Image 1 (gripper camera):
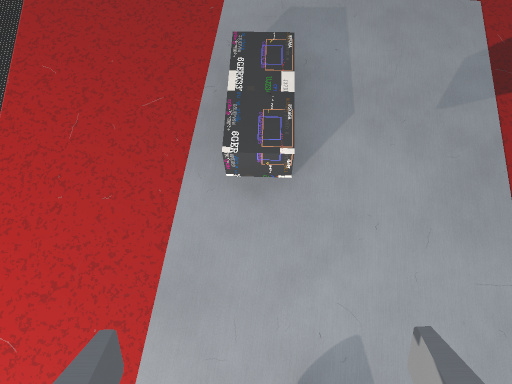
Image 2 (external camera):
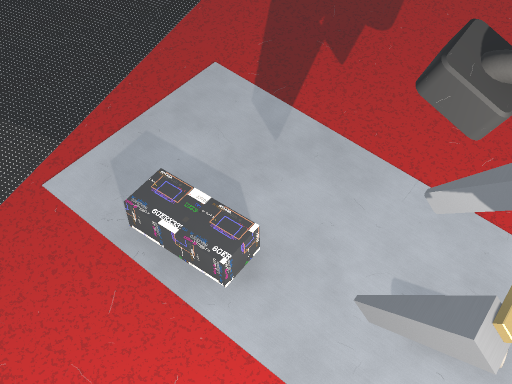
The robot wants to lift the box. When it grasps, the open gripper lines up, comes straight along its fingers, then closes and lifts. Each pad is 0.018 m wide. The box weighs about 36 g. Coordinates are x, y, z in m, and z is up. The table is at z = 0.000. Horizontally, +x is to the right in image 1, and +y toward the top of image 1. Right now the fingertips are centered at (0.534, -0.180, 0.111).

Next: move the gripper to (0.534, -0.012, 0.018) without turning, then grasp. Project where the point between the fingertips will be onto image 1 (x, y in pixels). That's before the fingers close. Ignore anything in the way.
(261, 101)

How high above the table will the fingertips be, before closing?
0.018 m

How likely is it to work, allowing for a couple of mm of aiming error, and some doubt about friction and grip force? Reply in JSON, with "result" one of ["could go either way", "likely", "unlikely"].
{"result": "likely"}
